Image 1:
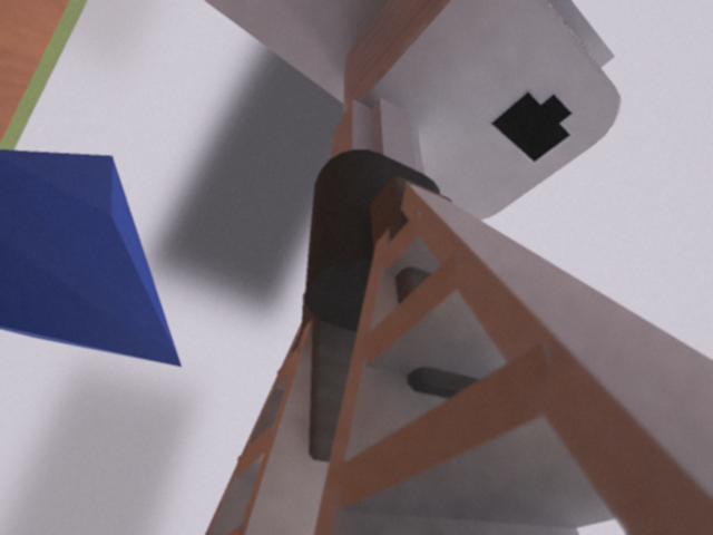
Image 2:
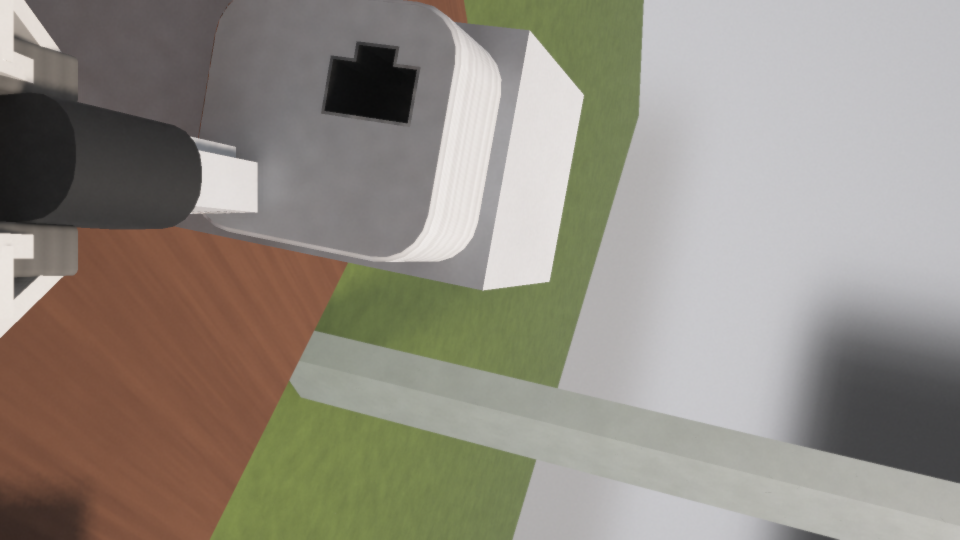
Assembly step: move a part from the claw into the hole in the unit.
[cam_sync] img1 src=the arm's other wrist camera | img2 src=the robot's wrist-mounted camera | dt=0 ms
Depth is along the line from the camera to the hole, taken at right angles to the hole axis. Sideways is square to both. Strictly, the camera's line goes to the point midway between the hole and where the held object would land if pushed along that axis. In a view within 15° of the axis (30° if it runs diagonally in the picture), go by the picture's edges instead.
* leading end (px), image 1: [375, 132]
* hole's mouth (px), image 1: [531, 129]
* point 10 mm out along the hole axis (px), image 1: [550, 168]
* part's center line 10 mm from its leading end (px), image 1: [377, 171]
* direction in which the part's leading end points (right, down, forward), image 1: [0.00, -0.75, 0.66]
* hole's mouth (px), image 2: [369, 90]
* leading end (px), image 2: [221, 188]
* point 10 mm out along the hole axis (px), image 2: [333, 73]
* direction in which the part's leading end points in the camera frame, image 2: [0.30, 0.01, 0.95]
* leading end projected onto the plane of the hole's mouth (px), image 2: [222, 189]
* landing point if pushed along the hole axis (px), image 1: [375, 131]

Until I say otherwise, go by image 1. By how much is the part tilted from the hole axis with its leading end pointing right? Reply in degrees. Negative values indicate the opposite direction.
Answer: 1

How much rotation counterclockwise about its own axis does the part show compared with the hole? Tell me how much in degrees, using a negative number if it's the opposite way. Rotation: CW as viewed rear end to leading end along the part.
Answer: 11

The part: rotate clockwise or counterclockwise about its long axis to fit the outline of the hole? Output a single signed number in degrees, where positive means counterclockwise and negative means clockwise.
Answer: -11
